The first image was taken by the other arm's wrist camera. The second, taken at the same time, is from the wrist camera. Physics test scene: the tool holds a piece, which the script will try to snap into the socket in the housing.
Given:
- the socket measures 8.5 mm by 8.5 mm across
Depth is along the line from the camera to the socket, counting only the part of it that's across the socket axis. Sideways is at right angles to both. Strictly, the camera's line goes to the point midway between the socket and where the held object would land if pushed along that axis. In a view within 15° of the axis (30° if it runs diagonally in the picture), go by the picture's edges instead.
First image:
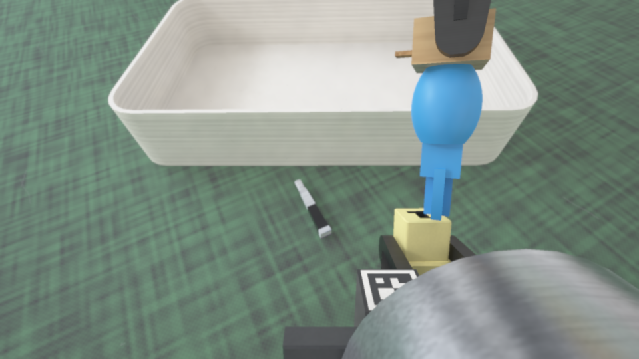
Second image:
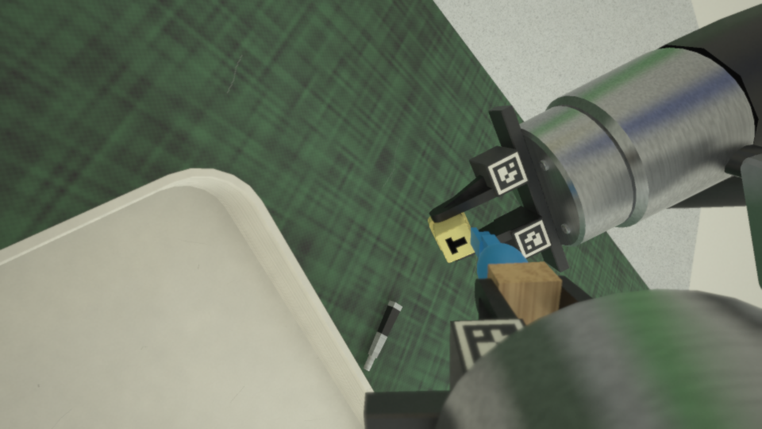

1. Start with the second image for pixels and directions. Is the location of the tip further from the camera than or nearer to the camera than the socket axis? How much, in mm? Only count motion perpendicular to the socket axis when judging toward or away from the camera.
nearer, 0.5 mm

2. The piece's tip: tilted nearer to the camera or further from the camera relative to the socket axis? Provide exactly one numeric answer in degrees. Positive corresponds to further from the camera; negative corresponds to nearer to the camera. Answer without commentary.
0.0

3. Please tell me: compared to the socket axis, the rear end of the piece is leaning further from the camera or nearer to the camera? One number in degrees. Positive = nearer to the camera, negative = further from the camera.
0.0

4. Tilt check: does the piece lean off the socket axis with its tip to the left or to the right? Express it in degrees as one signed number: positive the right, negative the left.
-0.8

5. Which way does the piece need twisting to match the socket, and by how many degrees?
Counterclockwise, 23.2°

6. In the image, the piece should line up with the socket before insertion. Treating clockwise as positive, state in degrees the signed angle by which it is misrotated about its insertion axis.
+23.2°
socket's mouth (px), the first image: (421, 214)
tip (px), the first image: (436, 216)
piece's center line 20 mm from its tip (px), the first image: (441, 156)
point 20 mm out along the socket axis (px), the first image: (424, 160)
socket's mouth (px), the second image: (457, 243)
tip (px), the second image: (479, 235)
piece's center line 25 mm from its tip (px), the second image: (494, 259)
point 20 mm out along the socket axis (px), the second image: (465, 263)
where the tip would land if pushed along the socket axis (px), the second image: (477, 232)
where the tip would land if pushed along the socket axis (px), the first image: (435, 224)

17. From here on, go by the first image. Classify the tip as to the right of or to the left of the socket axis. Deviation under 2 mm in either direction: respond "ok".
right

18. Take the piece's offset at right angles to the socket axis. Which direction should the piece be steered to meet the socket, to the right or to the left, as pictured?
It should be steered to the left.
